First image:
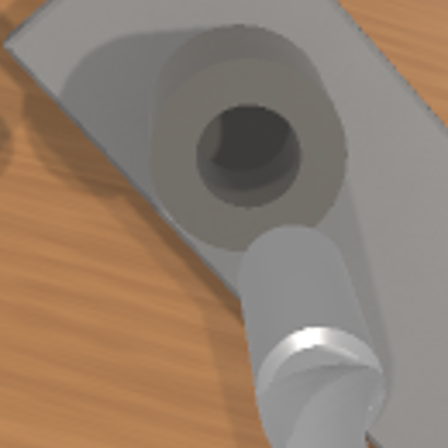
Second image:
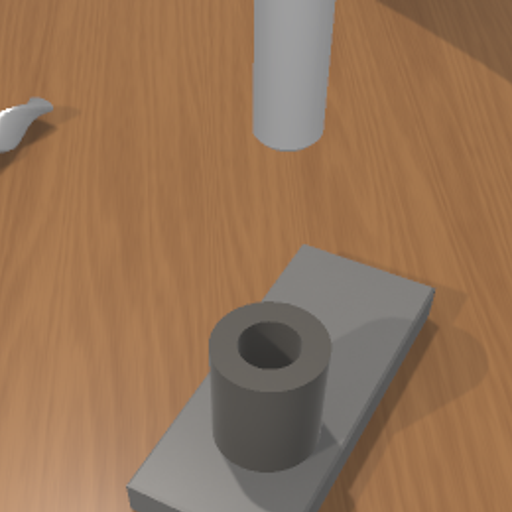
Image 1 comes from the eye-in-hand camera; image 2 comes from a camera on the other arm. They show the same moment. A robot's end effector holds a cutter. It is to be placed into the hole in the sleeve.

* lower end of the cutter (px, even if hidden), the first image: (291, 274)
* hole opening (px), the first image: (248, 156)
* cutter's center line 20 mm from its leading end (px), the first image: (306, 335)
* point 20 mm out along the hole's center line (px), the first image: (257, 195)
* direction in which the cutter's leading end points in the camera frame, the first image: [-0.11, -0.24, 0.97]
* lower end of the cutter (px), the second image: (287, 134)
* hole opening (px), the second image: (269, 344)
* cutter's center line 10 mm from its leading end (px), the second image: (290, 72)
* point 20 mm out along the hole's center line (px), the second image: (273, 266)
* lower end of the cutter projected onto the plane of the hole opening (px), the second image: (276, 334)
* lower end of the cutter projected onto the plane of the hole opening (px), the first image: (266, 175)
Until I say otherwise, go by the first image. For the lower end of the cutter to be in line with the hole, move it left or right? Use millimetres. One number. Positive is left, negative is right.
2.1
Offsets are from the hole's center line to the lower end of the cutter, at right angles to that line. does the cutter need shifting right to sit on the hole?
no
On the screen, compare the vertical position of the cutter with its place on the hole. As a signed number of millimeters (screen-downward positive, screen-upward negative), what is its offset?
+2.4 mm
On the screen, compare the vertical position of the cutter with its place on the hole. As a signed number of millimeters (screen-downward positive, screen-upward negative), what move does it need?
-2.4 mm
